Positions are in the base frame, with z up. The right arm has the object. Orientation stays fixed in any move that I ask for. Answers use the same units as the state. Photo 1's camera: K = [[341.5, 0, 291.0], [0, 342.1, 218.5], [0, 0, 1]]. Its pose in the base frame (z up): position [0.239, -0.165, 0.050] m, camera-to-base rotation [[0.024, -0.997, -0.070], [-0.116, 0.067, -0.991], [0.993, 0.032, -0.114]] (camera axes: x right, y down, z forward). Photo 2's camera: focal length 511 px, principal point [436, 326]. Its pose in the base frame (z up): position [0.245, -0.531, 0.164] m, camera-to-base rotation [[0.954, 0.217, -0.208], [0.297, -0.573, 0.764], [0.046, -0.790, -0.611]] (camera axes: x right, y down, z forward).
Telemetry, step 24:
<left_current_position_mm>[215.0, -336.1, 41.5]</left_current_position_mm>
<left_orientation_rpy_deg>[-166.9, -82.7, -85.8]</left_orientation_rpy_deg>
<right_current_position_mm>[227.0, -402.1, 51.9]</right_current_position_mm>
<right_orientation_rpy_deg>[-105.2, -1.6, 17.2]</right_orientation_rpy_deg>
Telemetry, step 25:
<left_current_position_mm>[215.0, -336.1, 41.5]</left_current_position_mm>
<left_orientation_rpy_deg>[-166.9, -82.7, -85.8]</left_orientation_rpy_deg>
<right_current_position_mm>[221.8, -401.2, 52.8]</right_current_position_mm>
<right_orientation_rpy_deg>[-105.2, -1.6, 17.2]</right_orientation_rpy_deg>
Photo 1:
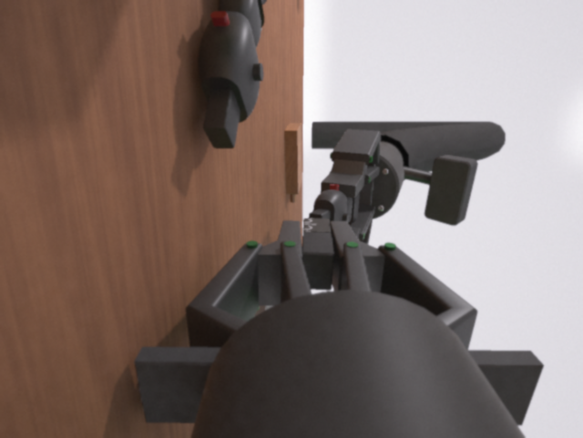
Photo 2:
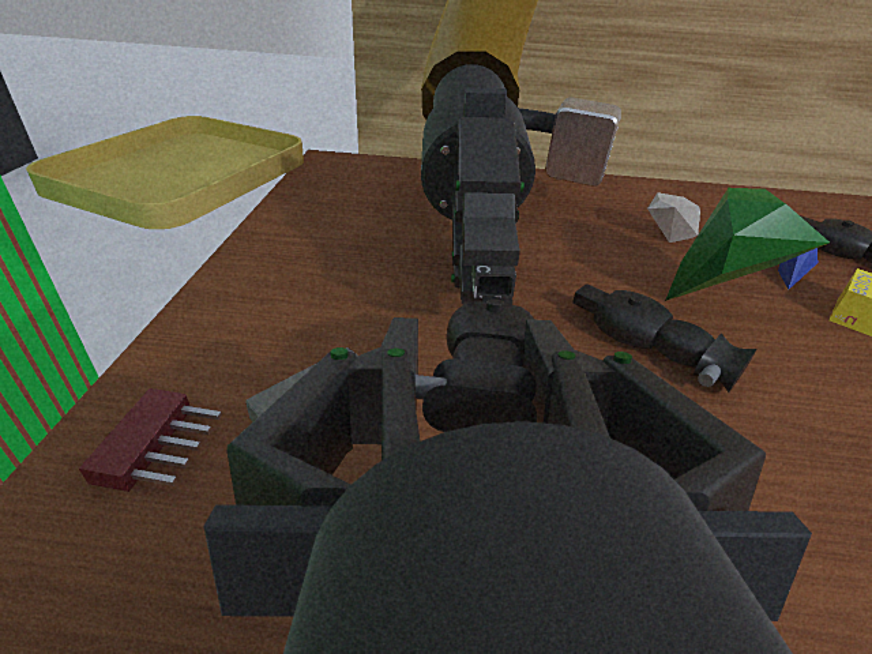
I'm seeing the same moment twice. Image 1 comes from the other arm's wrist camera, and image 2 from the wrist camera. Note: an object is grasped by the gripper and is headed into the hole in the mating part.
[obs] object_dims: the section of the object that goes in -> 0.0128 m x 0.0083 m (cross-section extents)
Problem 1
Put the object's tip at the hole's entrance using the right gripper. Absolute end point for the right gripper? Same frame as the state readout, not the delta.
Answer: [217.9, -388.7, 54.1]
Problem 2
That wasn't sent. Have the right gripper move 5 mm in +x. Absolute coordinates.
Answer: [226.8, -401.2, 52.8]
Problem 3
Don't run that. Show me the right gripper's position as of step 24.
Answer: [227.0, -402.1, 51.9]
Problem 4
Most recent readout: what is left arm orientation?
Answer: [-166.9, -82.7, -85.8]
